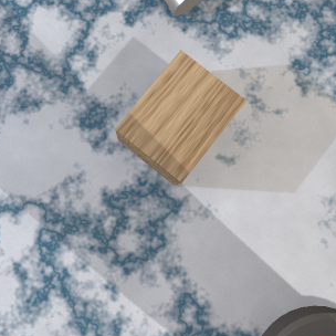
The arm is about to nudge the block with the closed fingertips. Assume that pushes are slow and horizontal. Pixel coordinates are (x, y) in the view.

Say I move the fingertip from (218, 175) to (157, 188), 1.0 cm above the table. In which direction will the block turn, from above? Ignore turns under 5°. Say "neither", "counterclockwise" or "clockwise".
clockwise
